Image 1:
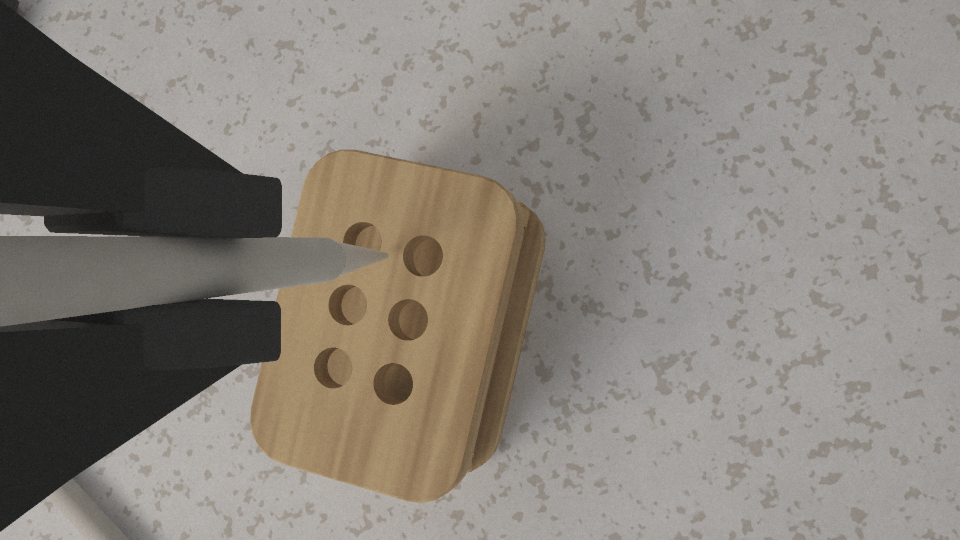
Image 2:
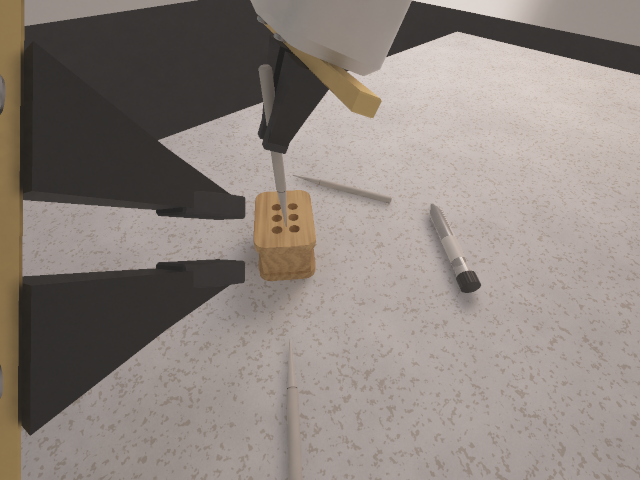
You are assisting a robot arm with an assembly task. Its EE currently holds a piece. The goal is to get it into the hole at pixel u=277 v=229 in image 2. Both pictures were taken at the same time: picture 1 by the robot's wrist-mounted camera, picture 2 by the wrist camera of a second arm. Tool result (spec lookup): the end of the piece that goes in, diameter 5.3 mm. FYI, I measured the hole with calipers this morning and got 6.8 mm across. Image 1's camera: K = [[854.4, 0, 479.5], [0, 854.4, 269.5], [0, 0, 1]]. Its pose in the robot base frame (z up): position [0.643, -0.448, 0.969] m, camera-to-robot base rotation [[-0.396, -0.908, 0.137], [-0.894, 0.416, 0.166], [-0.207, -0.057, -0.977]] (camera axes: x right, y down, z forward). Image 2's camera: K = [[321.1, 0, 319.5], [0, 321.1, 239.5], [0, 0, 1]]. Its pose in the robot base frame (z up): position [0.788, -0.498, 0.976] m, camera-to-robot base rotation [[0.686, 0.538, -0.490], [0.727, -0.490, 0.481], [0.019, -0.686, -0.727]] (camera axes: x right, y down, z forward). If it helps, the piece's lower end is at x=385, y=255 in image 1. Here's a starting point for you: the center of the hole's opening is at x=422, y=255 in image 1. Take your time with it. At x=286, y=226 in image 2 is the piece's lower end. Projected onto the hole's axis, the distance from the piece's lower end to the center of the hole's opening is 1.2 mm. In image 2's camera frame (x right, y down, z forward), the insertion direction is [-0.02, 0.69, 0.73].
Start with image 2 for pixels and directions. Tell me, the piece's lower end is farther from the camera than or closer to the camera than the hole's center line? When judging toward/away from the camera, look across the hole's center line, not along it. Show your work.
Image 2: tip at x=286, y=226, hole at x=277, y=229
Image 1: tip at x=385, y=255, hole at x=422, y=255
Let g be the gap along the axis, d the offset away from image 2's camera, and s the offset to the right in image 2
s ≈ 5.9 mm
In image 2 it looks 1.5 mm out along the axis: 0.71 g + 0.7 d - 0.01 s = 1.5
In image 1 it looks 1.5 mm across the axis (down is positive): 1.0 d + 0.08 s = 1.5
Solving: g = 1.2 mm, d = 1.0 mm
Final answer: farther

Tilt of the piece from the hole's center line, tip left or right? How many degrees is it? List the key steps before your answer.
Tip at x=286, y=226
50 mm back along its center line: x=276, y=152
If it were straight, that would be at x=280, y=156
The difference has a component of 3.8 px left
At about 1.95 px/mm, that's 3.8 / 1.95 = 1.9 mm
Its rear end leans asin(1.9 / 50) = 2° that way, so its tip points right
Final answer: right, 2°

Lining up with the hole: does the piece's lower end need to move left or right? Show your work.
Tip at x=286, y=226, hole at x=277, y=229
Gap along the axis ≈ 1.2 mm
Pushed straight in, it lands at x=286, y=227
Its miss has a component of 9.5 px right
Scale that way ≈ 1.61 px/mm
Offset = 9.5 / 1.61 = 5.9 mm
Final answer: left

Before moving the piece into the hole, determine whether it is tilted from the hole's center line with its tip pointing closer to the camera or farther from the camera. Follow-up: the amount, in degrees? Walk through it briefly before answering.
If it were straight, the piece would be seen about 46° from end-on
It's seen about 51° from end-on
Its rear end leans 51 - 46 = 5° farther from the camera, so its tip points closer to the camera
Final answer: closer, 5°
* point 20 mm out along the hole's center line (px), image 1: x=384, y=245
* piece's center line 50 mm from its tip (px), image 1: x=246, y=264
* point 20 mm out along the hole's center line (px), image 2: x=274, y=205
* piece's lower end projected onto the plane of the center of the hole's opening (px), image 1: x=387, y=256

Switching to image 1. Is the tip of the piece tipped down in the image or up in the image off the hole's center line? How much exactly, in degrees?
up, 5°
